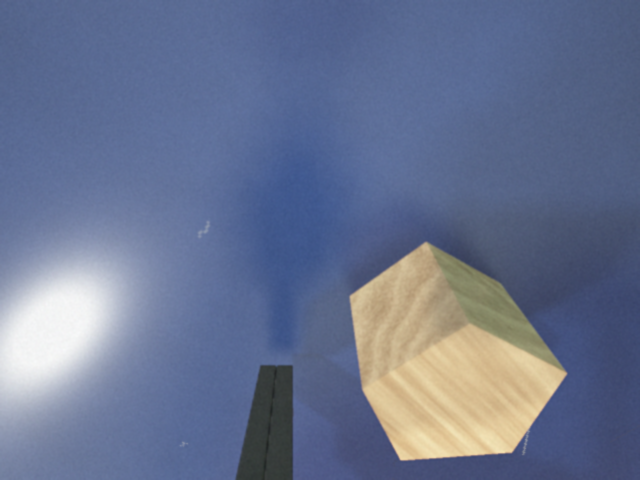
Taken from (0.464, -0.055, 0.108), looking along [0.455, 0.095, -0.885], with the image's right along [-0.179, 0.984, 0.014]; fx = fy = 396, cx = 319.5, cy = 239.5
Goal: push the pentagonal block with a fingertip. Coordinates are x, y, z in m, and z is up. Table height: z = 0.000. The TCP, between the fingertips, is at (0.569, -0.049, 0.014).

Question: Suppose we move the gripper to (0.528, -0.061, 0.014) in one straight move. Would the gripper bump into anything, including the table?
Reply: No

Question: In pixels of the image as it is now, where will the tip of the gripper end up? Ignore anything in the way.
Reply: (254, 281)

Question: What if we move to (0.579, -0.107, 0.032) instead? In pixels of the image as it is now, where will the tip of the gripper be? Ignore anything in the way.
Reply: (72, 436)

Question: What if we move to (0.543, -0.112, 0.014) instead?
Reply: (73, 299)
